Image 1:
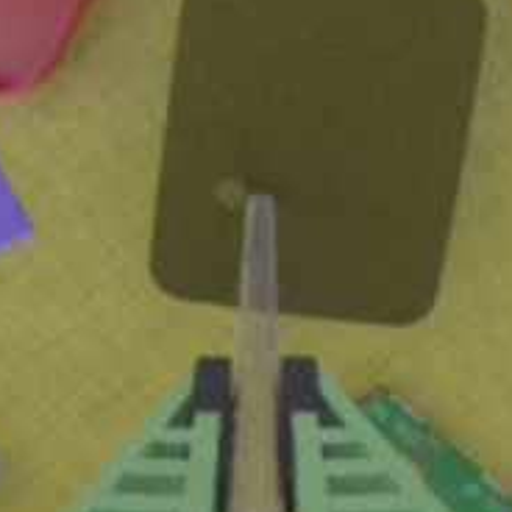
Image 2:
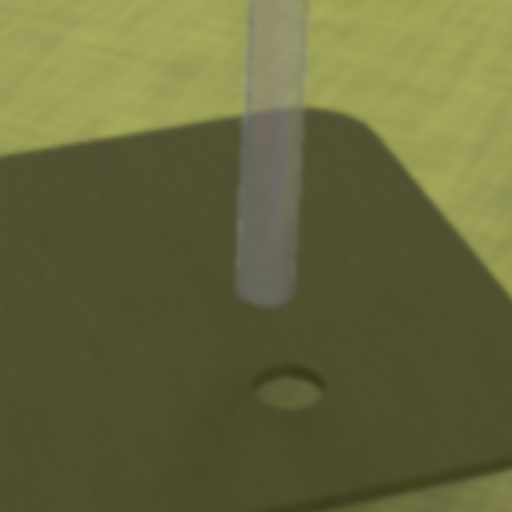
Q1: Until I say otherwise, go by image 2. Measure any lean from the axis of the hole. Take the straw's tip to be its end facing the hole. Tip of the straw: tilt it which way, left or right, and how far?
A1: 2° to the right

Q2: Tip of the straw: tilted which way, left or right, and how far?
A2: 2° to the left

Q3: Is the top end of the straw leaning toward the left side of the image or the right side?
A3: Right side

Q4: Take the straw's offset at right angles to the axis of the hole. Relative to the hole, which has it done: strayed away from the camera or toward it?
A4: away

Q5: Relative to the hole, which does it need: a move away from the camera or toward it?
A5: toward

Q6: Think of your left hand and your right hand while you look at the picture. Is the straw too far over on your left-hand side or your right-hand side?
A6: It's too far over on the left-hand side.

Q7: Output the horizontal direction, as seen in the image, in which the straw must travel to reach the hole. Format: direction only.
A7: right
